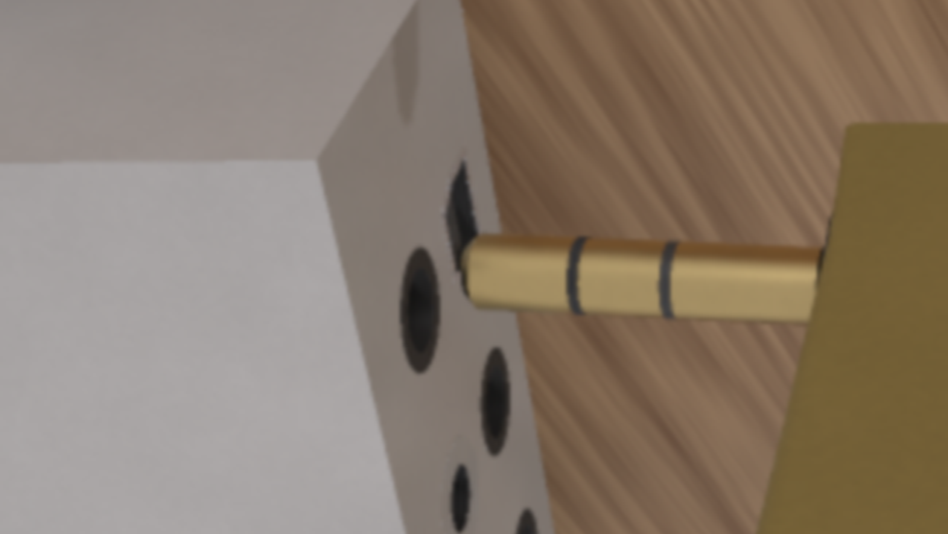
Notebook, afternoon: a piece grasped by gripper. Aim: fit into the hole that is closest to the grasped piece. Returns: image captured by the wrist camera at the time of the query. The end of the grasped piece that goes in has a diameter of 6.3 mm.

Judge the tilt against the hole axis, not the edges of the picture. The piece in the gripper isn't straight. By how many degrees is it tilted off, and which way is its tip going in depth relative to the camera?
4°, tip away from the camera
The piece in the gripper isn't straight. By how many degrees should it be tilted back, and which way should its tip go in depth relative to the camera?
4°, tip toward the camera
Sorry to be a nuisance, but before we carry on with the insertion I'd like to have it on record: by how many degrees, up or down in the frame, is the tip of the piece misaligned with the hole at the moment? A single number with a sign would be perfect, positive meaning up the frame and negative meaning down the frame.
+3°
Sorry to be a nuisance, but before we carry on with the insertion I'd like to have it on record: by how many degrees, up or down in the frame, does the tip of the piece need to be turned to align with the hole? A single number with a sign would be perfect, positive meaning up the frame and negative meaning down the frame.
-3°
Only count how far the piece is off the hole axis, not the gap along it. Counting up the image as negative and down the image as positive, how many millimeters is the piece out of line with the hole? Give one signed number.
-3 mm
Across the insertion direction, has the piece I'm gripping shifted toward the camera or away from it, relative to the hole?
It has shifted toward the camera.
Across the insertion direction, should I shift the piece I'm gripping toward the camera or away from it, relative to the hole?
I should shift it away from the camera.
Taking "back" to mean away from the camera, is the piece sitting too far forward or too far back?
too far forward
